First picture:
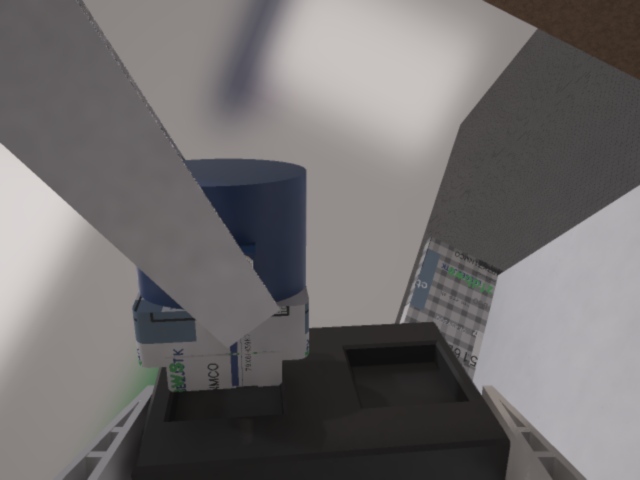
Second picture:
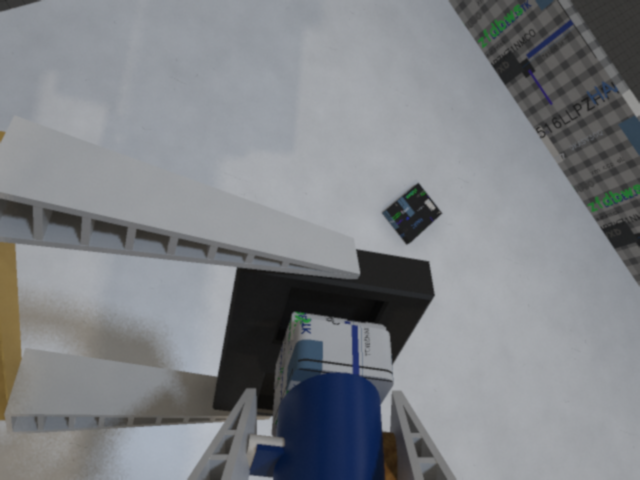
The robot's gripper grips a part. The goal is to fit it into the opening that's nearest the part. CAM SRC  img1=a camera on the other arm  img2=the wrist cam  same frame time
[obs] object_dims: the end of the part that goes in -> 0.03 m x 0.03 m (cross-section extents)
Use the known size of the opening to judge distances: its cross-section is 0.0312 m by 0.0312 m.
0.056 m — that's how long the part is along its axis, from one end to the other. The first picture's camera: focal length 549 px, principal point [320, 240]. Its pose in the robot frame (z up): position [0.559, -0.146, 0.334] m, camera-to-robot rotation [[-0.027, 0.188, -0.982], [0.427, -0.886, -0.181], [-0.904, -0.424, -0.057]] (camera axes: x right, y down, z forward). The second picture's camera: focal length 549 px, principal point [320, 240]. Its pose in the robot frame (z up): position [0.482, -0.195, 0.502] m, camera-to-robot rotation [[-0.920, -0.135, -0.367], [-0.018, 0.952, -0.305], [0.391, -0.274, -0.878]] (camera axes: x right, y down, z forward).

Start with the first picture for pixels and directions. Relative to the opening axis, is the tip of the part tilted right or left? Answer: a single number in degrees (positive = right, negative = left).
0

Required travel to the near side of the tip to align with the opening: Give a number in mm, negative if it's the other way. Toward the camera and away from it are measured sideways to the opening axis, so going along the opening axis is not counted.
0.4

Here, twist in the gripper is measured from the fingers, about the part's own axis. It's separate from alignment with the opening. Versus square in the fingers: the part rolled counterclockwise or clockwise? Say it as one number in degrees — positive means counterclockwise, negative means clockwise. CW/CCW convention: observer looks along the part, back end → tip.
-13
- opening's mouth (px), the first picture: [228, 381]
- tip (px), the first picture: [228, 359]
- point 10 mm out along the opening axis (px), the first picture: [226, 352]
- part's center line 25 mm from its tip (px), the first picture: [223, 282]
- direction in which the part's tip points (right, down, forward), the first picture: [-0.01, 0.93, 0.36]
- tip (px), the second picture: [328, 343]
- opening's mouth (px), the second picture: [327, 323]
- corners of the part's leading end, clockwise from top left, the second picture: [294, 311], [382, 324], [358, 370], [278, 359]
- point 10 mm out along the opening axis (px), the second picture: [327, 348]
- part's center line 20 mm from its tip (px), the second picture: [328, 398]
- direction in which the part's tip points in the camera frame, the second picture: [0.02, -0.72, 0.69]
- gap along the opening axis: 7.5 mm
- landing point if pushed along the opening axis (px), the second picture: [328, 324]
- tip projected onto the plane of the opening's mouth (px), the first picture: [229, 380]
